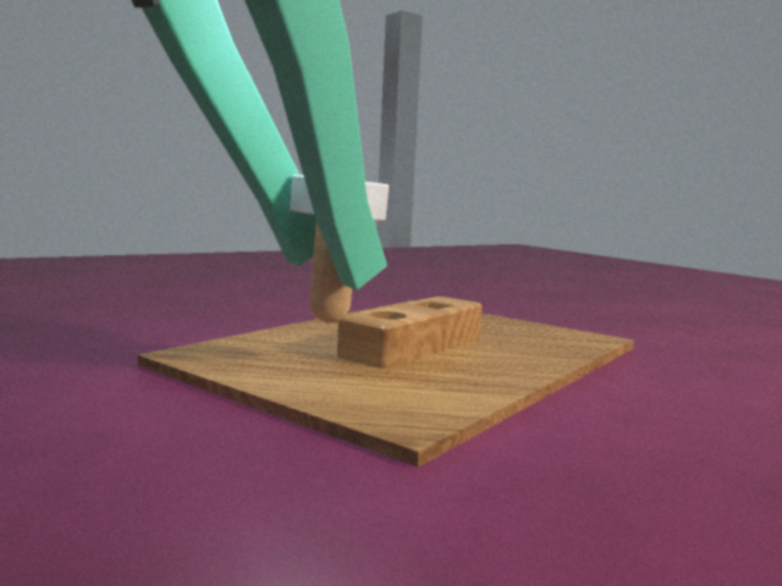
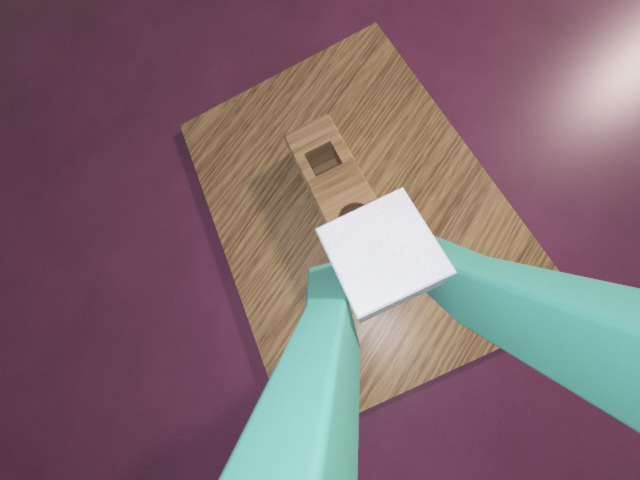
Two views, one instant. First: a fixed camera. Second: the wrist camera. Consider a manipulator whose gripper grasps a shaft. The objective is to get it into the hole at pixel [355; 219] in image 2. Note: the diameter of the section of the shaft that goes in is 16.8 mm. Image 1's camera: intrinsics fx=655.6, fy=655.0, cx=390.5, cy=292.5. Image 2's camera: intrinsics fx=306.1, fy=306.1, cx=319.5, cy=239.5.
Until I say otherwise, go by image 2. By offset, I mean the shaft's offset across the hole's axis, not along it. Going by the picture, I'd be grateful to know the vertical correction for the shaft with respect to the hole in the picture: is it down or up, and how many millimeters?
Up, 32.8 mm
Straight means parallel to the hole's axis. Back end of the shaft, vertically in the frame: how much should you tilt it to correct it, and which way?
3°, down
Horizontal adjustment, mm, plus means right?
-9.5 mm
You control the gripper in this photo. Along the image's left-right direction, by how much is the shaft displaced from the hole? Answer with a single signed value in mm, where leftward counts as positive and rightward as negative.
-9.5 mm
